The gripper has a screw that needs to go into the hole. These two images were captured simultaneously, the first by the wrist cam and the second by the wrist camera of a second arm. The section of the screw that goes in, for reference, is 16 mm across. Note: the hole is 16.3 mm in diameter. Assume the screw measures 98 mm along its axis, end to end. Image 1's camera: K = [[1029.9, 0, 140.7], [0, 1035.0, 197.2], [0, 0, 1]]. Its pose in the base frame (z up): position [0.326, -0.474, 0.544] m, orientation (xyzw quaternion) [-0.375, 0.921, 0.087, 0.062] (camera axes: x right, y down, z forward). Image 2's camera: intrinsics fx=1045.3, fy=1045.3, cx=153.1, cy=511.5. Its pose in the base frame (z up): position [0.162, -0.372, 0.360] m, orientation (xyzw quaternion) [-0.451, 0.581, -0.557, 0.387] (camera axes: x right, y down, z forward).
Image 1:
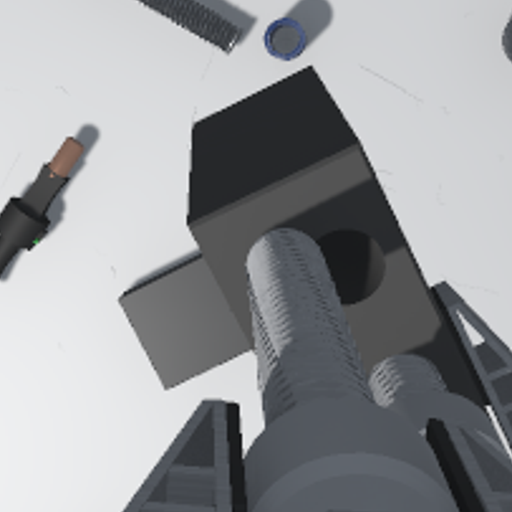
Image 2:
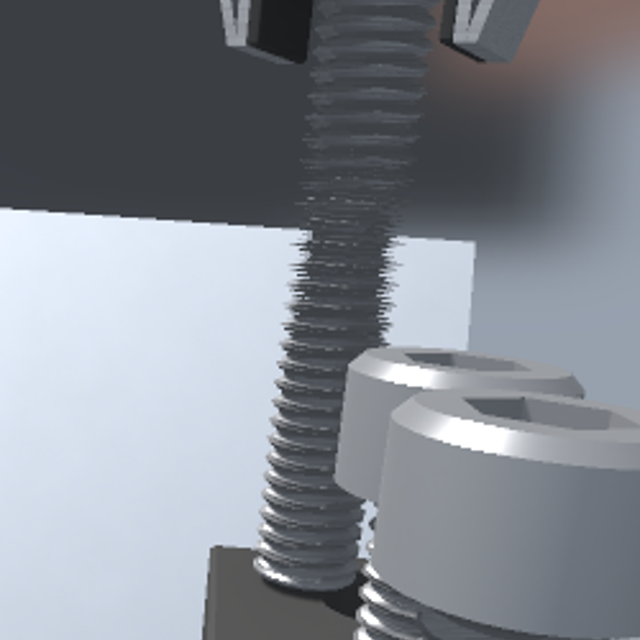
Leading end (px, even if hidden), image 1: [284, 264]
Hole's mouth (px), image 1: [344, 267]
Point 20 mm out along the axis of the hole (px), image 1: [358, 305]
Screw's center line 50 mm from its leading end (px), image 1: [310, 372]
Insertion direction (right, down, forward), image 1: [0.06, -0.28, 0.96]
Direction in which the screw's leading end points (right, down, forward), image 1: [0.05, -0.27, 0.96]
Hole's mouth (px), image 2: [377, 603]
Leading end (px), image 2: [303, 573]
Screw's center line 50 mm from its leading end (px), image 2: [348, 234]
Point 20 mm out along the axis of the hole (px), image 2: [396, 471]
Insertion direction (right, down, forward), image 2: [-0.07, 0.96, 0.28]
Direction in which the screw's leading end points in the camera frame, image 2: [-0.08, 0.96, 0.27]
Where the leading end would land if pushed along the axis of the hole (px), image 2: [302, 582]
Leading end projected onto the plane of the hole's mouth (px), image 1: [284, 262]
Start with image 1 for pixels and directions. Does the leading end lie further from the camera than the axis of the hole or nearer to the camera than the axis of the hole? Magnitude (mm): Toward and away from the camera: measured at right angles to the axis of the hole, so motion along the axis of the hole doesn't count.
Nearer, 4.6 mm
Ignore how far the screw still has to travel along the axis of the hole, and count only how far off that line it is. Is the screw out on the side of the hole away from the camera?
No
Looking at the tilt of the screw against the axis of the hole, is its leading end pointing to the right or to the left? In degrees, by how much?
0°
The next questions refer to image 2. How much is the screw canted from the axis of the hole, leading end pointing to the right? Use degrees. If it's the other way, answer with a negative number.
-1
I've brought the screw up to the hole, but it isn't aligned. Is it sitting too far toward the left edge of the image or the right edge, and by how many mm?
The left edge, 11.2 mm
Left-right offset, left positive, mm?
11.2 mm
